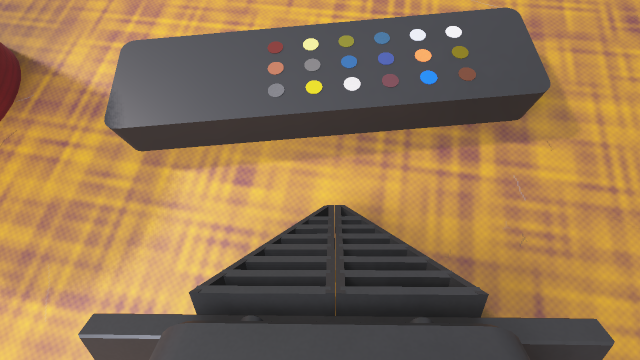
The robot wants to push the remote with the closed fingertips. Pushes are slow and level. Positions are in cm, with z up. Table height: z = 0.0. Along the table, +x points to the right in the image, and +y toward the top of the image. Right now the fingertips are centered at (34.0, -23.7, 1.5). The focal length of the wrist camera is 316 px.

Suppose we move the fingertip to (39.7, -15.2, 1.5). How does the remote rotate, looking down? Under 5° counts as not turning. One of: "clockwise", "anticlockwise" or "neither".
anticlockwise

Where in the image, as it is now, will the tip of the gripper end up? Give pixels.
(456, 39)

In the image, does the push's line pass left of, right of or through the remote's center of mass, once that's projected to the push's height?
Right of it
